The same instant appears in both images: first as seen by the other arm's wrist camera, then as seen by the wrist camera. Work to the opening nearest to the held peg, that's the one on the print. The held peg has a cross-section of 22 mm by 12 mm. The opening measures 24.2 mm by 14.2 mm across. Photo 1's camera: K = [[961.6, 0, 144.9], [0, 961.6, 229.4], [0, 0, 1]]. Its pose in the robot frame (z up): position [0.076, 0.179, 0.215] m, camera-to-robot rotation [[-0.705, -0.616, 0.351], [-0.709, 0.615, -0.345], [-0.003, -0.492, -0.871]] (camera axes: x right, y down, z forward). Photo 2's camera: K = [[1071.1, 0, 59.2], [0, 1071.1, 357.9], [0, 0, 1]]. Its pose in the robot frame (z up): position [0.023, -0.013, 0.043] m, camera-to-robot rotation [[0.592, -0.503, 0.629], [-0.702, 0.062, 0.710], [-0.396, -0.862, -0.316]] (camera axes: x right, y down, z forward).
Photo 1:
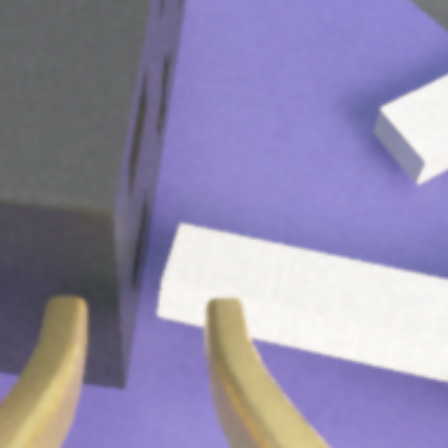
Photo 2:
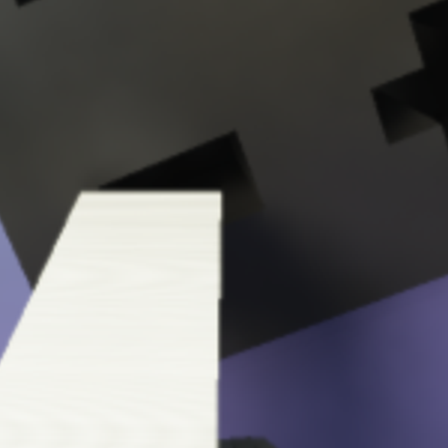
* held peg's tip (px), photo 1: (169, 268)
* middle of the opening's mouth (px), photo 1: (139, 241)
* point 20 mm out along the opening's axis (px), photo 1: (218, 251)
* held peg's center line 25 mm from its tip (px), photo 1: (268, 290)
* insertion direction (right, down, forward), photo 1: [-0.99, -0.12, 0.07]
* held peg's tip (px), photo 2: (150, 228)
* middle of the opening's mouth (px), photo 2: (181, 197)
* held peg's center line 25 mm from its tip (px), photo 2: (138, 280)
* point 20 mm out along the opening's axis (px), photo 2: (189, 227)
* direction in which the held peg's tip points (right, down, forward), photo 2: [0.14, -0.40, 0.91]
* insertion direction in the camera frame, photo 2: [0.05, -0.36, 0.93]
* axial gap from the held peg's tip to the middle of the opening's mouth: 8 mm
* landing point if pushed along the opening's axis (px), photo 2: (148, 216)
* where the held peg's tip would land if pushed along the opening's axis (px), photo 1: (136, 264)
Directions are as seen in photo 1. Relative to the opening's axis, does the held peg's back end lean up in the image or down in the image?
down
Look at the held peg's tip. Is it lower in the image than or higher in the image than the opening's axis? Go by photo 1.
lower
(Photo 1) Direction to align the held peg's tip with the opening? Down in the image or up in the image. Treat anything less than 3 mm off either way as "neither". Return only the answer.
up
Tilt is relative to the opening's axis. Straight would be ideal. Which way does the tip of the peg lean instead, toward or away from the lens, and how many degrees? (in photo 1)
Away from the lens, 3°
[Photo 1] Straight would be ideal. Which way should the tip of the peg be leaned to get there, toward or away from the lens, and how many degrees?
Toward the lens, 3°
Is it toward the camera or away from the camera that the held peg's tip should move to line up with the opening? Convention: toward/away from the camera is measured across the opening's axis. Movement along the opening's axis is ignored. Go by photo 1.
away
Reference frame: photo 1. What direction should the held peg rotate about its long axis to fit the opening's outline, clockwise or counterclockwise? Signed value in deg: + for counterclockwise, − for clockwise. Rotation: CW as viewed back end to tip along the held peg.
21
